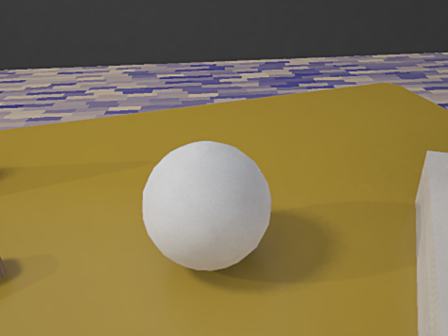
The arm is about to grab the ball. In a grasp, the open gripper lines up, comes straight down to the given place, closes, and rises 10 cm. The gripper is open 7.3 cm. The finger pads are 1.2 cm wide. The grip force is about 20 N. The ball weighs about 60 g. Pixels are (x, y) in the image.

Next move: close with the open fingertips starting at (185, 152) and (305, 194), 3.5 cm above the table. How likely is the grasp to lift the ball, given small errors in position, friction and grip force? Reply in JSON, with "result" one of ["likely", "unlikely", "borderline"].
{"result": "unlikely"}
